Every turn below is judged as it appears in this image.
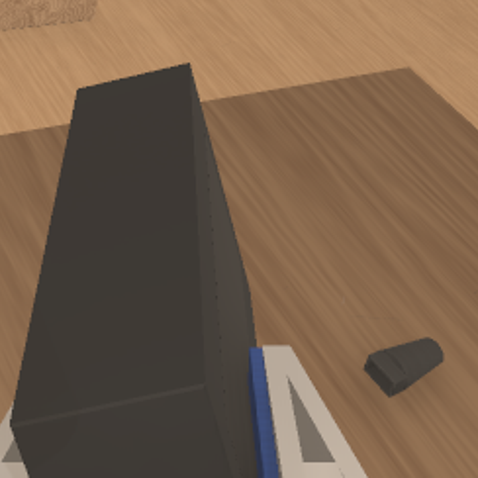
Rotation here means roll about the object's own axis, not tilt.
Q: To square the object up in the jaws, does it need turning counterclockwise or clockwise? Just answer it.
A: Clockwise
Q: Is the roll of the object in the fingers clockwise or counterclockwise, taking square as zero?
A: Counterclockwise
